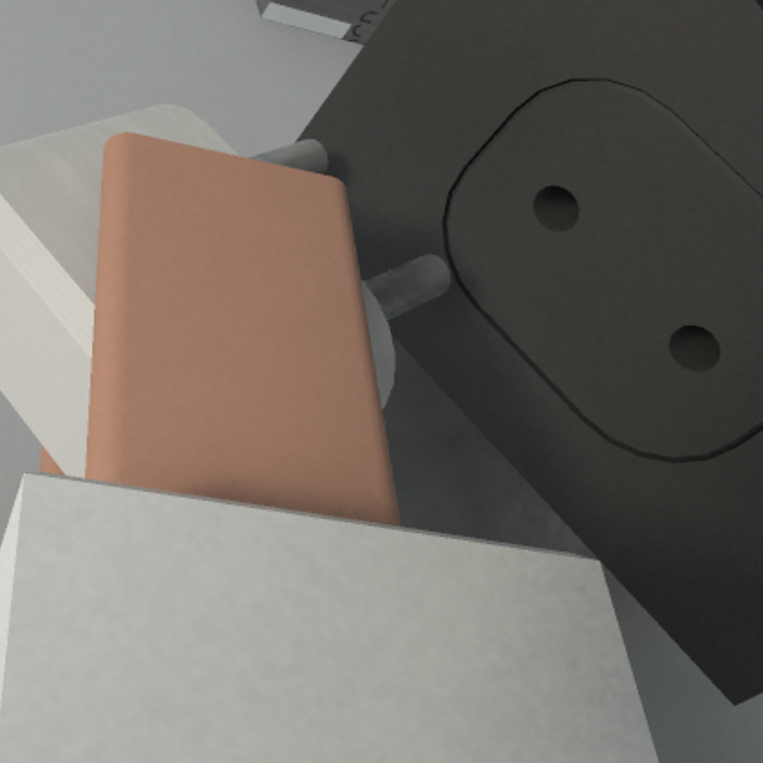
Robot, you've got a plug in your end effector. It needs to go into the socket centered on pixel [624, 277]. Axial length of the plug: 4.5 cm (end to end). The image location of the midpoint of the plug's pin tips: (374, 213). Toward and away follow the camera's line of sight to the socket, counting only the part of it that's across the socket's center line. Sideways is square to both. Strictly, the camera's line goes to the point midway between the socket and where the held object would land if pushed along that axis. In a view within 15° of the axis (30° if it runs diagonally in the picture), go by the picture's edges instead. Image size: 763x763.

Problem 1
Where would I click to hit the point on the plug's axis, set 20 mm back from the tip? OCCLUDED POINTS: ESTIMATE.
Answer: (238, 266)
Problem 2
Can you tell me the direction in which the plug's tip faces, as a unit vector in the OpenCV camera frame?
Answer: [0.74, -0.30, 0.61]
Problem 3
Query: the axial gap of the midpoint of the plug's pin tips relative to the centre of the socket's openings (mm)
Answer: 6.6
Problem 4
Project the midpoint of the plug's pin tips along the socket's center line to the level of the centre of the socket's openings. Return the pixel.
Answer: (406, 195)
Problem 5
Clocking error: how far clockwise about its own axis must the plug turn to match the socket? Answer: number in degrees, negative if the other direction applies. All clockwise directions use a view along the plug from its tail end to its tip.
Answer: +9
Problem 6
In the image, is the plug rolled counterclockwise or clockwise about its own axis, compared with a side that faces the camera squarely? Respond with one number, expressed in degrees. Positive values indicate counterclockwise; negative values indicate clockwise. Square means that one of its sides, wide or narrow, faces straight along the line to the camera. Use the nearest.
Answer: +33
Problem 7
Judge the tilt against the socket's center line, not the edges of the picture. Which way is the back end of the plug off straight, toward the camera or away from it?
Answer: Away from the camera, by 5°.
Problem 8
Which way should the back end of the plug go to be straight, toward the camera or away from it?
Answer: Toward the camera, by 5°.
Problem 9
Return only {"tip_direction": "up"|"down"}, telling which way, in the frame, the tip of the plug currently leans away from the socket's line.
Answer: {"tip_direction": "down"}
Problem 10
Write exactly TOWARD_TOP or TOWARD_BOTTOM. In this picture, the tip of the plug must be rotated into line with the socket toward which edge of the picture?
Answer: TOWARD_TOP
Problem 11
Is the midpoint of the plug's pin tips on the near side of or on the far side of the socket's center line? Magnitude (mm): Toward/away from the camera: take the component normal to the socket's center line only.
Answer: 15.3 mm to the far side
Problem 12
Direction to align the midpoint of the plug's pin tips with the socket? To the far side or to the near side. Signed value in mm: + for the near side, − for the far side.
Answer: +15.3
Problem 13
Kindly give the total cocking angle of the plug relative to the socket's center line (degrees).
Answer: 9
